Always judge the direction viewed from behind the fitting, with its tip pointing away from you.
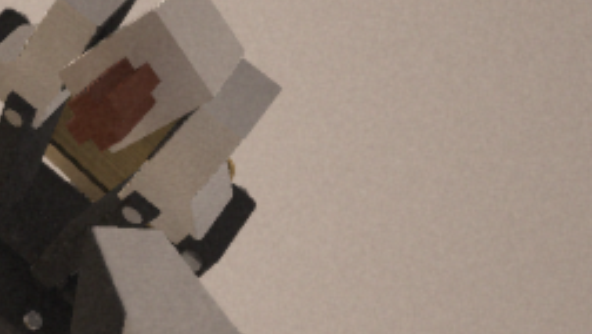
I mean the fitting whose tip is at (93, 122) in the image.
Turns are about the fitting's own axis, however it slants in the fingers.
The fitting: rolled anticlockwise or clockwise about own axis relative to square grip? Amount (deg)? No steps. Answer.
18.9° anticlockwise
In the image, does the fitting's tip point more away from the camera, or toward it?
Toward
